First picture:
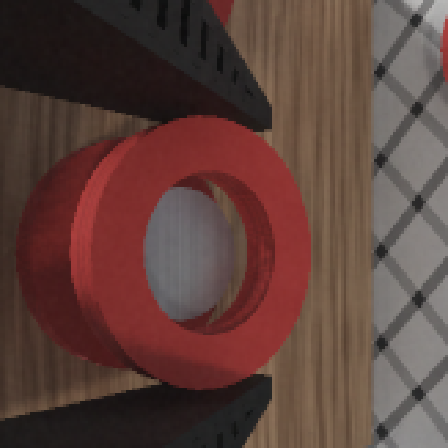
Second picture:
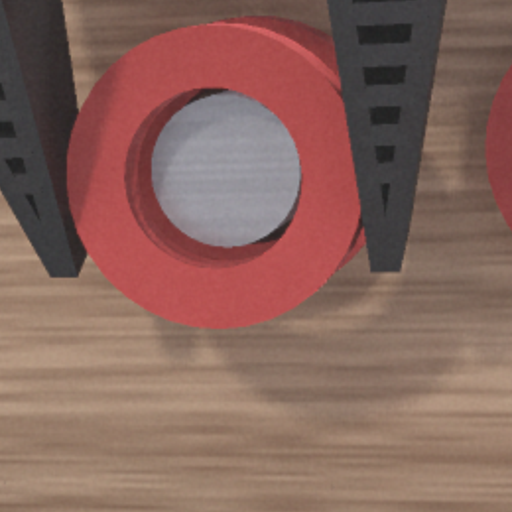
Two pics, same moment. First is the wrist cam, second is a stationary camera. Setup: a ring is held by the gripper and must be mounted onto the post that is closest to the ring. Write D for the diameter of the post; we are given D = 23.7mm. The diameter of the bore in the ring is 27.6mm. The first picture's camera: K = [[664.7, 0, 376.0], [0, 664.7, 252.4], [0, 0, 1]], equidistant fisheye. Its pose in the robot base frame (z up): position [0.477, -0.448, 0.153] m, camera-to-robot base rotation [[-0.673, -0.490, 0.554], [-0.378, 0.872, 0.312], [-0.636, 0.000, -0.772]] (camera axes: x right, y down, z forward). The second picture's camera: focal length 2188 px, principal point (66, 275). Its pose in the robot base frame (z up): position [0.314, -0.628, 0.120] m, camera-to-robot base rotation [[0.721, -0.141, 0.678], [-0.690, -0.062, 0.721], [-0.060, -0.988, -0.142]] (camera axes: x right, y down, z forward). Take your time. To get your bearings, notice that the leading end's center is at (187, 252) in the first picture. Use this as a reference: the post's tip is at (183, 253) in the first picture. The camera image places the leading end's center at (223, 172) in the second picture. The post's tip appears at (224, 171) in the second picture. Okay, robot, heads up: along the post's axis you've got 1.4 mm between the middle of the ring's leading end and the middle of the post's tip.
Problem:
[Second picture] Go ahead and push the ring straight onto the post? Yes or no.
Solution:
Yes. It's lined up and straight, so push it straight on.
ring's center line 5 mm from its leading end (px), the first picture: (204, 252)
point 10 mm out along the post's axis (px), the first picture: (216, 253)
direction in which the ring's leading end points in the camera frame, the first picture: [-0.77, 0.00, 0.64]
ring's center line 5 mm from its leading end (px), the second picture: (216, 176)
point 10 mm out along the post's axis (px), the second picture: (210, 178)
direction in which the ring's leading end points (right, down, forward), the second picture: [0.29, -0.15, 0.94]
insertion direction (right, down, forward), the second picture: [0.29, -0.15, 0.94]
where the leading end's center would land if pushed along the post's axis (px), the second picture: (225, 171)
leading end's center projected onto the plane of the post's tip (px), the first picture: (183, 252)
